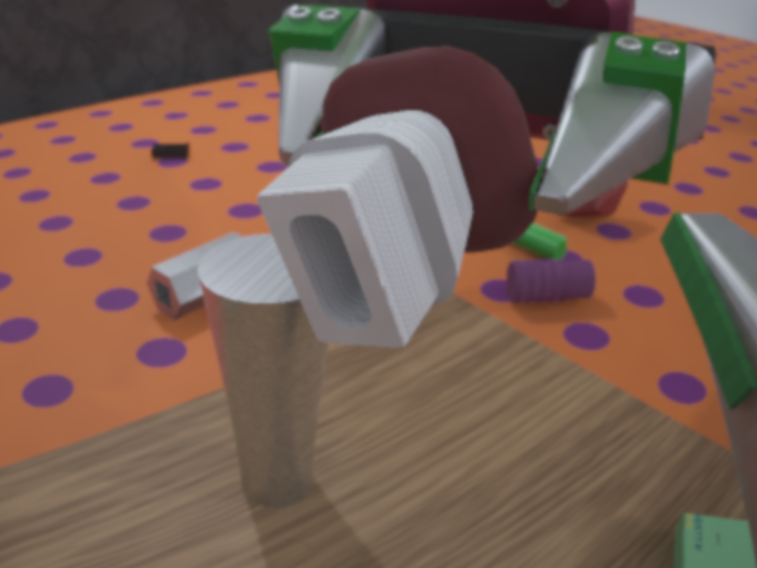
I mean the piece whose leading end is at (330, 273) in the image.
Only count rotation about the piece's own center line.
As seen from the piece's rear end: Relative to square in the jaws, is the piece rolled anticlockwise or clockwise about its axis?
Clockwise

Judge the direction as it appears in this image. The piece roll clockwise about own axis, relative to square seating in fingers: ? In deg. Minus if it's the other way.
-17.1
